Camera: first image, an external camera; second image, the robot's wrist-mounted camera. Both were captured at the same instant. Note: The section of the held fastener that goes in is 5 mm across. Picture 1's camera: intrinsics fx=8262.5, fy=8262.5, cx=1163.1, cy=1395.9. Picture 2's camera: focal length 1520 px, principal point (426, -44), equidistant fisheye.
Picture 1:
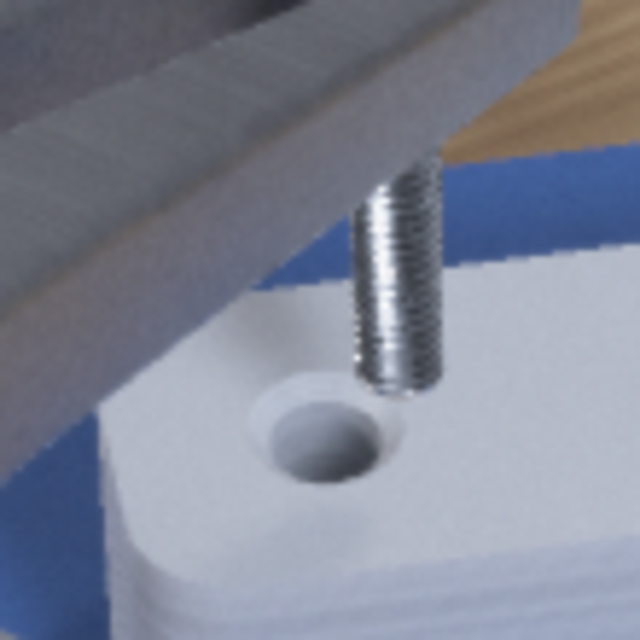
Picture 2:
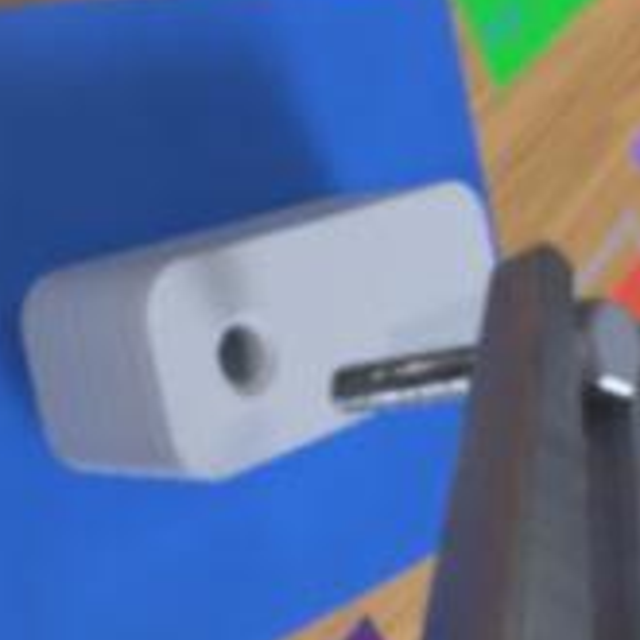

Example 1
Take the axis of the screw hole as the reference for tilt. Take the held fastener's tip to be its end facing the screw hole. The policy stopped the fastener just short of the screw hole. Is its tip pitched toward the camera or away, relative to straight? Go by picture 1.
Its tip is pitched toward the camera.

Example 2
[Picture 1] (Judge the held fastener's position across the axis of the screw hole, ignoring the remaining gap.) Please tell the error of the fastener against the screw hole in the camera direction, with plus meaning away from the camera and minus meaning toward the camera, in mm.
-4.2 mm

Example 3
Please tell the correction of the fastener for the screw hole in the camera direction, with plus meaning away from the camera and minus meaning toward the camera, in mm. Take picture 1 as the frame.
+4.2 mm

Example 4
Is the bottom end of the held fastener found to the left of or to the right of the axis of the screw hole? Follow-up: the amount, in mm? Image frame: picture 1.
4.1 mm right

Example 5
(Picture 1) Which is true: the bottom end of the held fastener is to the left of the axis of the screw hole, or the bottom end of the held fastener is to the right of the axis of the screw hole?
right
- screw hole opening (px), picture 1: (325, 427)
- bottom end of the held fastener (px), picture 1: (399, 371)
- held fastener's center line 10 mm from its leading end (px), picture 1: (396, 227)
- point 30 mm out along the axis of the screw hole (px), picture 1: (312, 31)
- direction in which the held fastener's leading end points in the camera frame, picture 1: [-0.05, 0.68, 0.74]
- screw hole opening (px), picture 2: (248, 354)
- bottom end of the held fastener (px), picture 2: (345, 390)
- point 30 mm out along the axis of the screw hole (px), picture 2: (489, 344)
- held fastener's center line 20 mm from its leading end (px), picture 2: (507, 364)
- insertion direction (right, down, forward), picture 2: [-0.77, 0.20, 0.61]
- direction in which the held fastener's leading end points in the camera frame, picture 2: [-0.75, 0.29, 0.59]
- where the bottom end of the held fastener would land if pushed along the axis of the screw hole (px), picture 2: (282, 390)
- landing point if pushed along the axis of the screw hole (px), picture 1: (401, 481)

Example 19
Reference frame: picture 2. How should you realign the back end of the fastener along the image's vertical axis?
Tilt it down

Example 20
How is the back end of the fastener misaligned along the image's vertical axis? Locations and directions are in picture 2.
Tilted up
